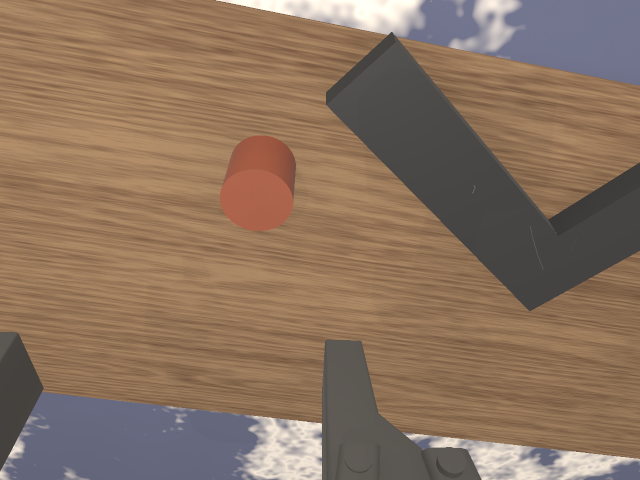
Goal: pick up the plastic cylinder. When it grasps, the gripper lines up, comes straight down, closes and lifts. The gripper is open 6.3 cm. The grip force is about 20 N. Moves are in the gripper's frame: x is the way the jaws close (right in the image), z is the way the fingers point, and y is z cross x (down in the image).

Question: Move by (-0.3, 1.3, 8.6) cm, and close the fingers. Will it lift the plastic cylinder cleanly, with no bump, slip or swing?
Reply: Yes.

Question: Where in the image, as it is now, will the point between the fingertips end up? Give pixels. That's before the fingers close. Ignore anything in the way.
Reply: (225, 200)

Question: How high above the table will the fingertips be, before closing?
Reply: 1.7 cm
